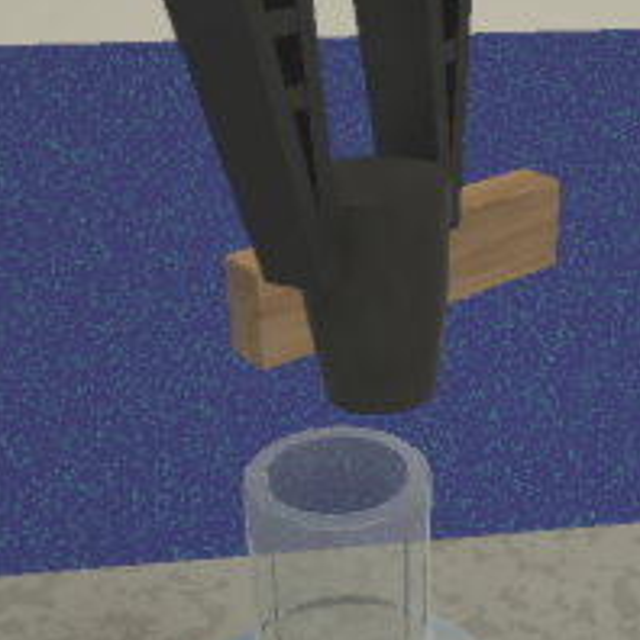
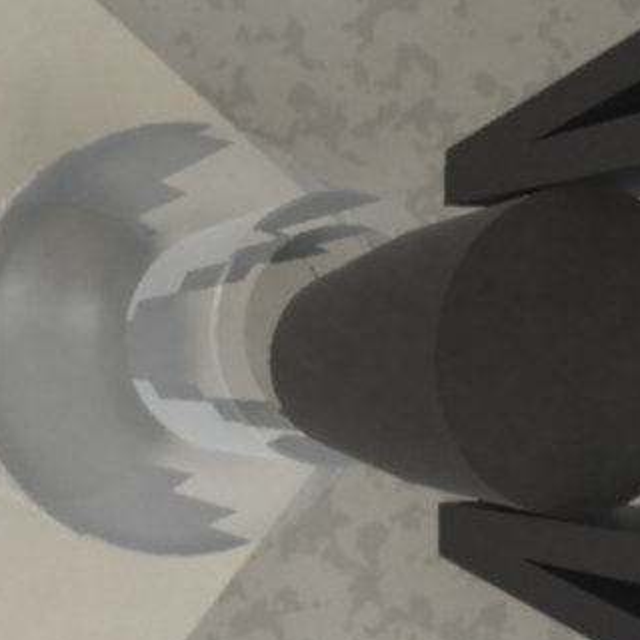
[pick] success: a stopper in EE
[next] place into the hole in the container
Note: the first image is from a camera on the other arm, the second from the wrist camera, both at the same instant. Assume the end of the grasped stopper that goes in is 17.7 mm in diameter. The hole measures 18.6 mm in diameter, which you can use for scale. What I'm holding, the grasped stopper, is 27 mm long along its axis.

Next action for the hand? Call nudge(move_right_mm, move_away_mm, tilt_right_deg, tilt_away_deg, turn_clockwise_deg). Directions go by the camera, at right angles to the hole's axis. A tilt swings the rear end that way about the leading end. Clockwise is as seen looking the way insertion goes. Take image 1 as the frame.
nudge(-5.8, 1.5, 2, -1, 0)
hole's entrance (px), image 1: [337, 473]
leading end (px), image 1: [380, 388]
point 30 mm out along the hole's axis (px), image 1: [329, 261]
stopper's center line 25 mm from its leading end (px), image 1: [370, 197]
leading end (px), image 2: [352, 360]
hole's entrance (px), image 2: [343, 330]
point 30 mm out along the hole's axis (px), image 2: [542, 314]
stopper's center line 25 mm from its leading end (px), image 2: [557, 353]
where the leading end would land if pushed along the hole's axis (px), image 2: [285, 361]
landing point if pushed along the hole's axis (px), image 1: [382, 477]
